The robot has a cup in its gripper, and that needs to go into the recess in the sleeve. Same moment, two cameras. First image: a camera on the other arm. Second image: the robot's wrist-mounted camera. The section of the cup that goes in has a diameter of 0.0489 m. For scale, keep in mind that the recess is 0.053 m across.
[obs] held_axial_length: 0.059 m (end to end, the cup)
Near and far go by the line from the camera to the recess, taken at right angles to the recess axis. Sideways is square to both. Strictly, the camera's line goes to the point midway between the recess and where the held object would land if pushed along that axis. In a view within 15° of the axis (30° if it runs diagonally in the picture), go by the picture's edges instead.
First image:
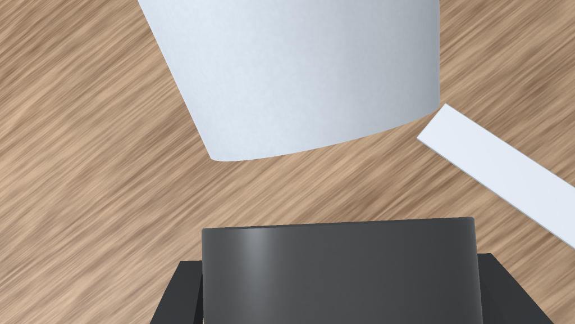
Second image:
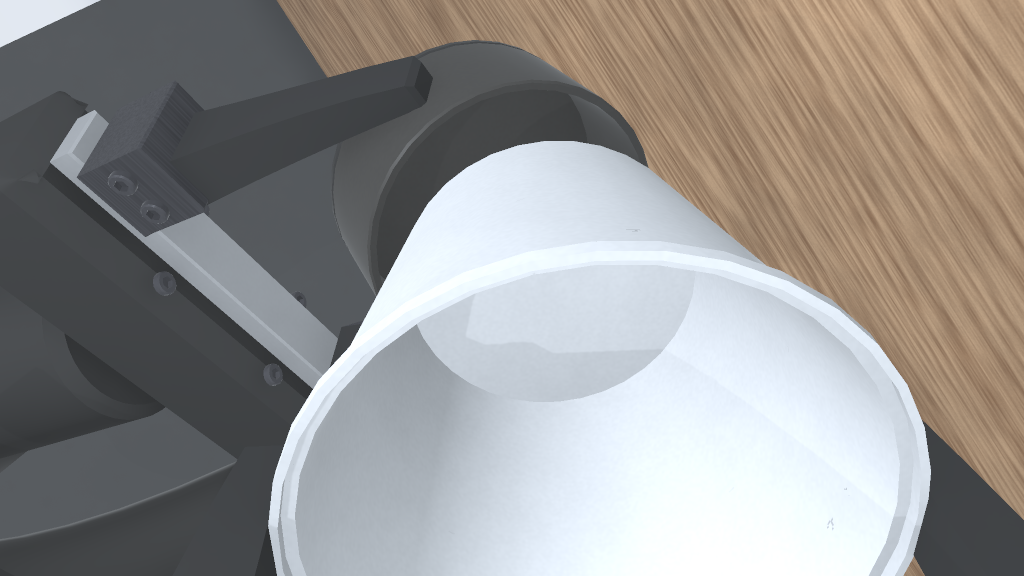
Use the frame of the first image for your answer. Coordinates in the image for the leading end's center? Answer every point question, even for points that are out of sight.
(322, 128)
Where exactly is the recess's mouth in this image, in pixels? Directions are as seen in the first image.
(334, 222)
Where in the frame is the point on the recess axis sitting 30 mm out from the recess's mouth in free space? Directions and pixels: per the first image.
(327, 84)
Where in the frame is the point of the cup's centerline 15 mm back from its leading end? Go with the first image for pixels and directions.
(306, 58)
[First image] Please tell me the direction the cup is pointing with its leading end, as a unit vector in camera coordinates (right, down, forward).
[0.23, 0.96, 0.17]
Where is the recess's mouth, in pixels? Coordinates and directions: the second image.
(518, 231)
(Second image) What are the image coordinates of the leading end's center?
(552, 282)
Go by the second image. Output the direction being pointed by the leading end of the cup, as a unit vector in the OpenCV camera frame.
[-0.06, -0.49, 0.87]
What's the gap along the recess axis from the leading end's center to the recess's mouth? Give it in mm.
20.0 mm
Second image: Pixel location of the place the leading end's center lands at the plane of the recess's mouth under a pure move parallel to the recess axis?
(505, 231)
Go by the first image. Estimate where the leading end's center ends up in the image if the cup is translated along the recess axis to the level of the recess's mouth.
(327, 222)
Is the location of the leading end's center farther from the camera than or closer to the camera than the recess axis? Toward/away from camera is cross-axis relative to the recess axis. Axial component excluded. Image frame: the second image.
Closer
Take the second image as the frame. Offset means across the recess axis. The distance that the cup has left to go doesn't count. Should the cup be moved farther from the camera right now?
Yes
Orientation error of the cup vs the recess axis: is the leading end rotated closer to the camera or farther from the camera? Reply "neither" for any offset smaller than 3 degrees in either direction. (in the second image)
Farther
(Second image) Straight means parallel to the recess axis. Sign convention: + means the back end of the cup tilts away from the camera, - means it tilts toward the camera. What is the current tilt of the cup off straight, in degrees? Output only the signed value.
-13
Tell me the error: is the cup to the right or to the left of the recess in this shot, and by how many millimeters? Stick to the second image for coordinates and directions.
To the left, 1.7 millimeters
